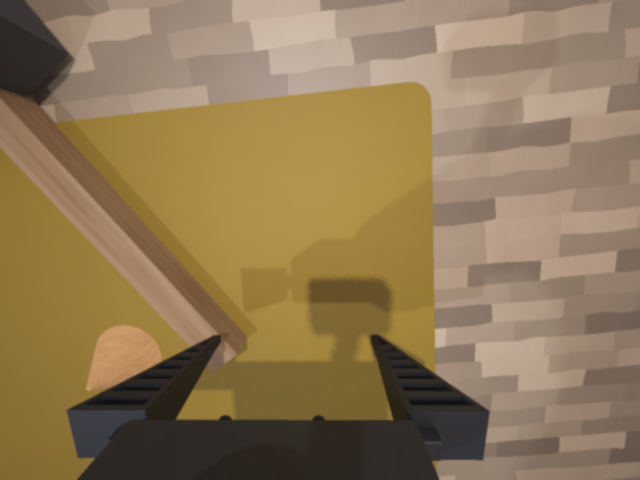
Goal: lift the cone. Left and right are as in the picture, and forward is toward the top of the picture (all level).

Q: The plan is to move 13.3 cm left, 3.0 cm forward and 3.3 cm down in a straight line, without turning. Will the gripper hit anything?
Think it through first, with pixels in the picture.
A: Path of the gripper's tip: (295, 338) to (130, 277)
Height above the table: 2.7 cm to -0.6 cm
After 2.2 cm, a finger hits the mallet at (192, 330).
Answer: Yes
